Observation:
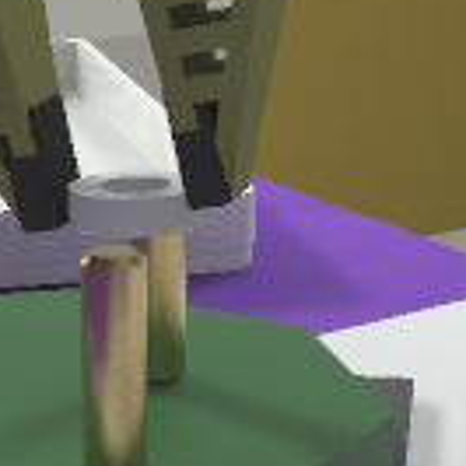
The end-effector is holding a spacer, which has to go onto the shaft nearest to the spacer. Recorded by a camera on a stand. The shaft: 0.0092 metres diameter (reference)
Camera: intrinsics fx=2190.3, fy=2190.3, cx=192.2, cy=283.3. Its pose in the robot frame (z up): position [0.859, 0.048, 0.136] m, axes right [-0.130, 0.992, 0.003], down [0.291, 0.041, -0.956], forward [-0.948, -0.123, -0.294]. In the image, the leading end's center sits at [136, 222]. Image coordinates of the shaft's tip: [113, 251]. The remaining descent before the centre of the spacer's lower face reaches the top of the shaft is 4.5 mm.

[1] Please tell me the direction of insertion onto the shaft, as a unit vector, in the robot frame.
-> [0.00, 0.00, -1.00]
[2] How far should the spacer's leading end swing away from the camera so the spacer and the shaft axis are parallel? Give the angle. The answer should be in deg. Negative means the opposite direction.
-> +2
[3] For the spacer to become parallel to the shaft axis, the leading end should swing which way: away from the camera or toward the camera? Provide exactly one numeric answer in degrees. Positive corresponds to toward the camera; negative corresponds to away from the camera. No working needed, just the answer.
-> -2
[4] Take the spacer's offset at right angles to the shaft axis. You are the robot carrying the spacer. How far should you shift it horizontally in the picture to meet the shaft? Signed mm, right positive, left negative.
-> -3.2 mm
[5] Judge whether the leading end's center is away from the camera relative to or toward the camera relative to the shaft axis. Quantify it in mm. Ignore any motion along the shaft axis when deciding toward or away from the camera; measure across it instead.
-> 1.6 mm toward
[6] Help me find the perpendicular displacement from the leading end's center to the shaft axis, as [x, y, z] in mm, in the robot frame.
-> [-1.1, -3.4, 0.0]
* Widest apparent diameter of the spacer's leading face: 134 px
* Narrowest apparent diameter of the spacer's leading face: 31 px
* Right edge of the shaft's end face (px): [137, 251]
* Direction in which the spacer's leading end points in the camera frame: [0.02, 0.97, 0.26]
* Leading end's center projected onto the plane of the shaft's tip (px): [136, 254]
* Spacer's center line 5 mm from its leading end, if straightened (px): [136, 186]
